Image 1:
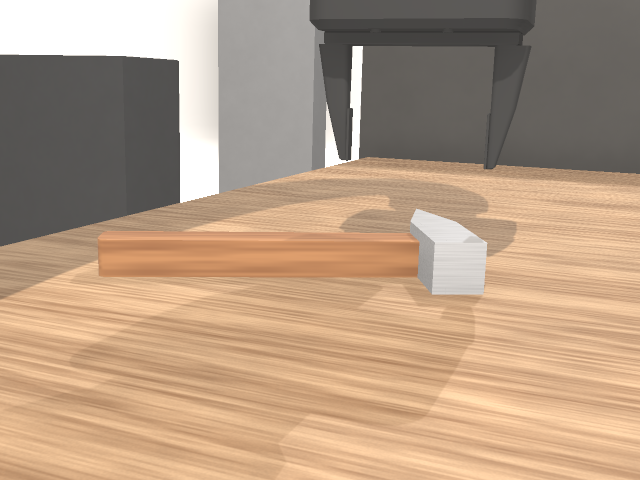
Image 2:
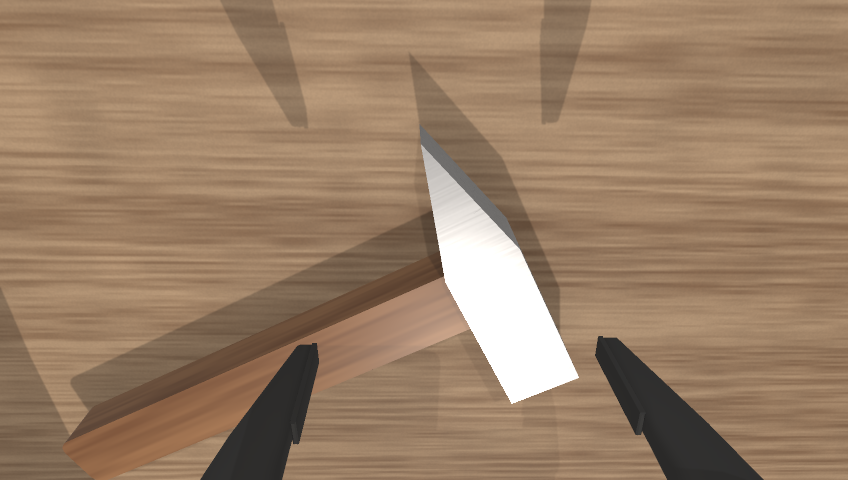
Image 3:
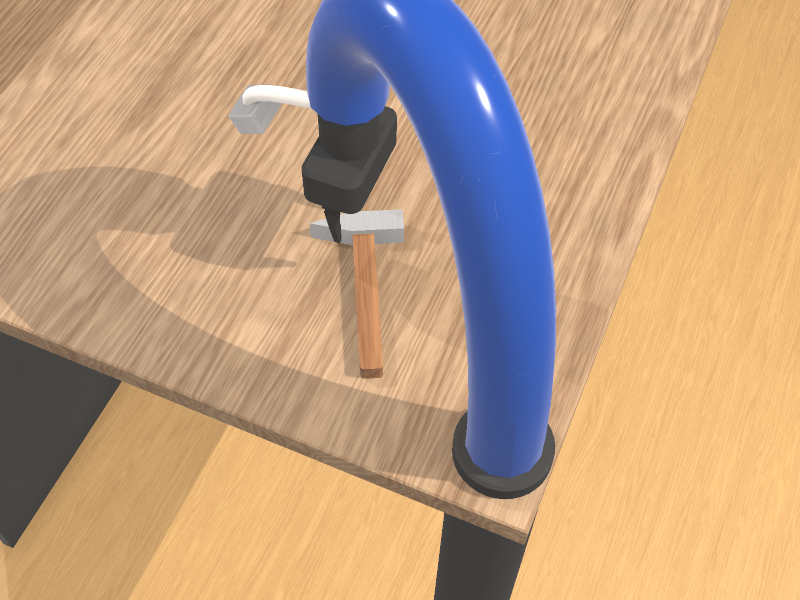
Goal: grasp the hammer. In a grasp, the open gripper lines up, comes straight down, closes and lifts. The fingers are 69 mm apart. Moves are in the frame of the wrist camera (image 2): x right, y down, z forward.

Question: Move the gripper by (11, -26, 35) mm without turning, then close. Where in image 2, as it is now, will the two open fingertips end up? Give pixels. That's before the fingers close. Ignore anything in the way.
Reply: (375, 246) and (594, 241)

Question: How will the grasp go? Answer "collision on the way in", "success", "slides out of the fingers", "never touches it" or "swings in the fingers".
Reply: success
